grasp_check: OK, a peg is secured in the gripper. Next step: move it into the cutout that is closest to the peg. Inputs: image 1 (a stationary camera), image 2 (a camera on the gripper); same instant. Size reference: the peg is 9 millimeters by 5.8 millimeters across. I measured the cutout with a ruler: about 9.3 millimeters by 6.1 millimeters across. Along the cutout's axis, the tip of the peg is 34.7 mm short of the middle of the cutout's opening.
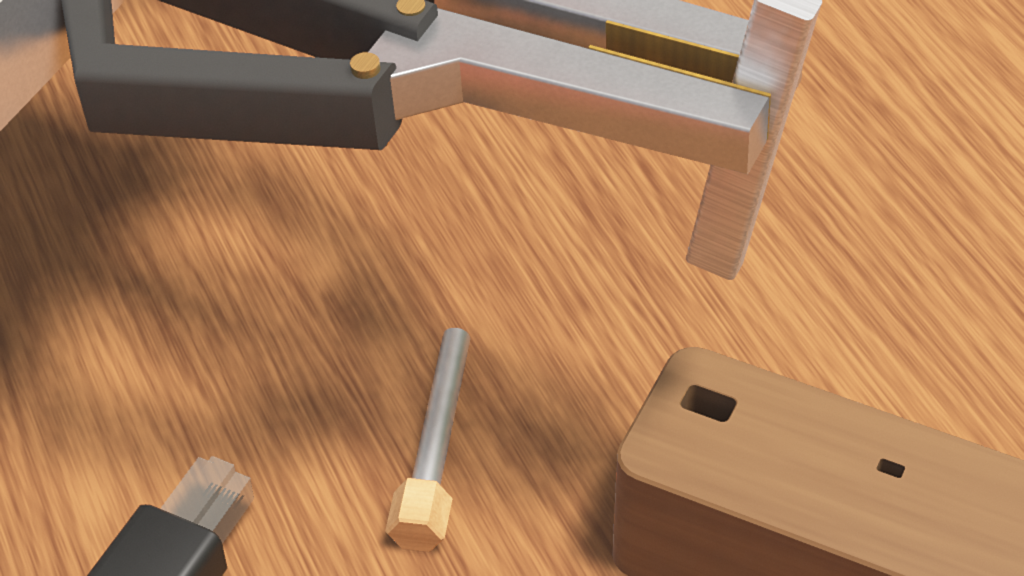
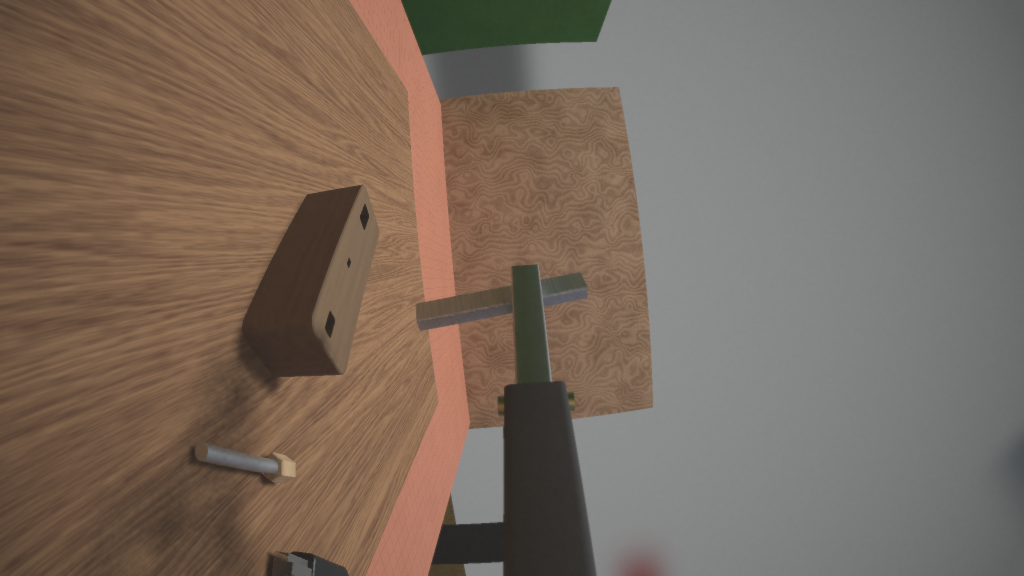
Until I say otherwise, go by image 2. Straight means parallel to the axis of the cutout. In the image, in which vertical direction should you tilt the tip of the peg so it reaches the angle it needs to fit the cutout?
Up

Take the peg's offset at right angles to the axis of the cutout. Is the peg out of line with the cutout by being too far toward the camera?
Yes

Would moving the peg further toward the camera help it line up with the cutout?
No

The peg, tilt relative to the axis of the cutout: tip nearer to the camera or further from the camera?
nearer

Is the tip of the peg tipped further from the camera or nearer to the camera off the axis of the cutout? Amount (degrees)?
nearer, 4 degrees
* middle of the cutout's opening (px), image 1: (708, 402)
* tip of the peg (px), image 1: (714, 260)
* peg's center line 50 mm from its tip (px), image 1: (776, 42)
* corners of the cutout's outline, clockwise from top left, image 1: (691, 382), (738, 399), (726, 423), (678, 406)
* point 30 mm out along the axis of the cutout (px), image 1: (720, 291)
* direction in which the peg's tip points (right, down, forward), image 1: [-0.10, 0.64, 0.76]
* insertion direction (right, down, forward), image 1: [0.01, 0.67, 0.74]
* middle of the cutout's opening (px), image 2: (330, 324)
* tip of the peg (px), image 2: (418, 317)
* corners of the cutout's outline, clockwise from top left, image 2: (330, 309), (335, 320), (330, 339), (324, 328)
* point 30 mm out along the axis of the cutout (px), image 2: (407, 317)
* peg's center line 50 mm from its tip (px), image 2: (560, 289)
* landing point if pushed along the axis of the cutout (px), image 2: (326, 325)
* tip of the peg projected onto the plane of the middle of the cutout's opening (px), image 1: (701, 390)

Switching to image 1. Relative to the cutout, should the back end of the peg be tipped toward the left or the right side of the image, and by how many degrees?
Toward the left side, 7 degrees

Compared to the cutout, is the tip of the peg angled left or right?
Left.
